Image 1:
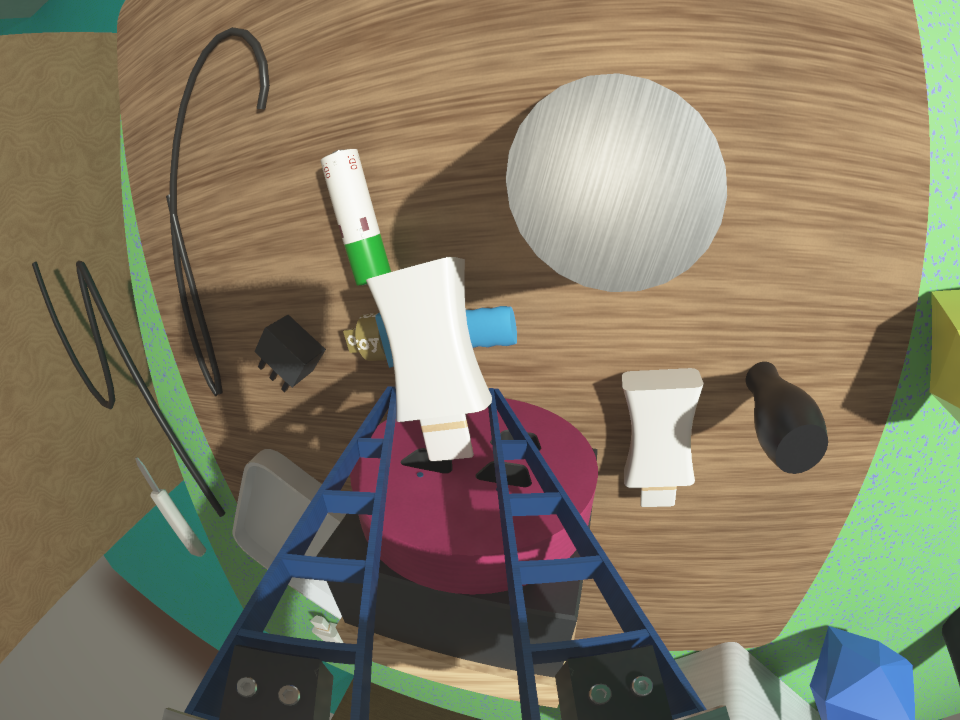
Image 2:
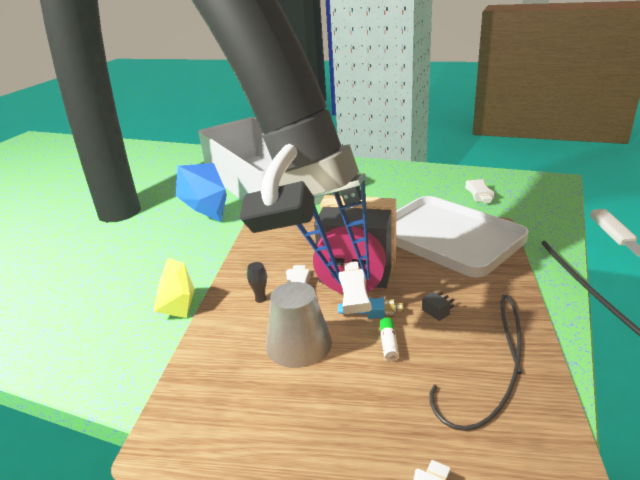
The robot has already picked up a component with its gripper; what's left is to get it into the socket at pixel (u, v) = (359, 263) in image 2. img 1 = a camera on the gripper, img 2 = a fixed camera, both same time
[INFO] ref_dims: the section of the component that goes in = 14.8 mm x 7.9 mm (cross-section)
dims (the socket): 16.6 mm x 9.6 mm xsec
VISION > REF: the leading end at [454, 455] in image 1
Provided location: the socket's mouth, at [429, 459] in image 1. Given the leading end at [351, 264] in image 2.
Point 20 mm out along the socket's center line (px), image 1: [424, 407]
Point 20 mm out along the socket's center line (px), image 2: [356, 273]
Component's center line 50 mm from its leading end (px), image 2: [356, 301]
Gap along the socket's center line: 3.4 mm
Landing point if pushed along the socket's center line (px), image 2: [351, 263]
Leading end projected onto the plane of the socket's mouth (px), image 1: [455, 463]
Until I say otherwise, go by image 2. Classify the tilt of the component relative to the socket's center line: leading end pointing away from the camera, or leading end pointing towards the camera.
Towards
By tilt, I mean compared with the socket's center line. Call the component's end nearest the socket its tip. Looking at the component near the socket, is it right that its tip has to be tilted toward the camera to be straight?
No
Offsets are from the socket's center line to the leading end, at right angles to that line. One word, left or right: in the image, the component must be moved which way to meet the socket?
right
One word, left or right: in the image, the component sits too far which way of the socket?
left
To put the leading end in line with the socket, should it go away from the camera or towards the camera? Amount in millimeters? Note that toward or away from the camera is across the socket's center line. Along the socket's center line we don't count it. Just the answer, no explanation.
Towards, 2.9 mm
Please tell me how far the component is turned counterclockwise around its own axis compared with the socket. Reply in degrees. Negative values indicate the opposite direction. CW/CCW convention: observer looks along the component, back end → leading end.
2
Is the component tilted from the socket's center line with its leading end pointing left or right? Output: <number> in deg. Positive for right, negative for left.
-20
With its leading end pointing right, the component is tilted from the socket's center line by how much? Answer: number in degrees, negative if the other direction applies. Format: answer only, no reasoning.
-20
